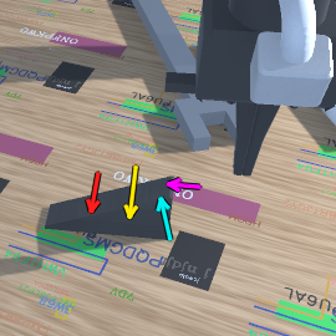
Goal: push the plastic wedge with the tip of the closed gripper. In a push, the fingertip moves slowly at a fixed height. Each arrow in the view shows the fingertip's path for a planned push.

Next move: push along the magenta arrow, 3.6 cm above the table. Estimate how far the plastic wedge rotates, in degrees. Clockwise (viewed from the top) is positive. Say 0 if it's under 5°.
0
